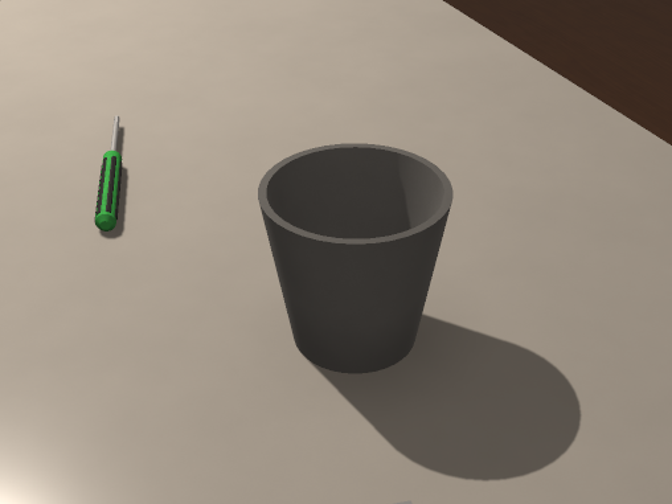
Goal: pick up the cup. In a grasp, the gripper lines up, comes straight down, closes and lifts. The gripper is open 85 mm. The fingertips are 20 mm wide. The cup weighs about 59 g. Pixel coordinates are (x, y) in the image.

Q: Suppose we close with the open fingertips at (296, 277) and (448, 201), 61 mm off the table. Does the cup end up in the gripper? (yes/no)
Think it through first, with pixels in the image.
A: Way in: clear.
The fingers overlap it by 16 mm from their tips.
Width at the pads: 76 mm
Once gripped, the pads press on it about 20° from head-on.
Weight: about 59 g
Center of mass: (355, 270), 15 mm horizontally from the middle of where it's gripped
The pads can hold that.
Answer: yes
